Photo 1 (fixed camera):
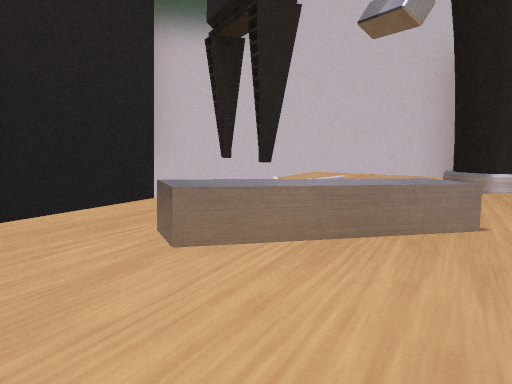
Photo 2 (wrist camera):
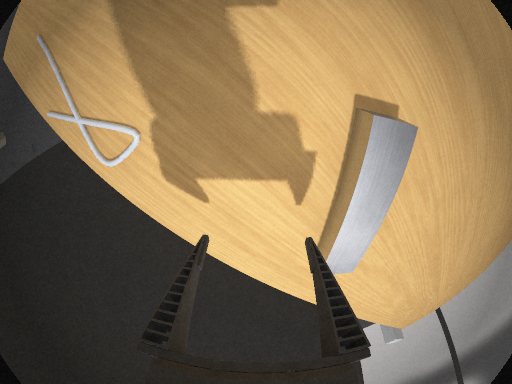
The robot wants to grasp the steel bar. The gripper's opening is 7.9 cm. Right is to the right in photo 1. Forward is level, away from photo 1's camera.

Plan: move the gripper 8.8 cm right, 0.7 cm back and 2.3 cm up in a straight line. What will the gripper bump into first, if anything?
Nothing
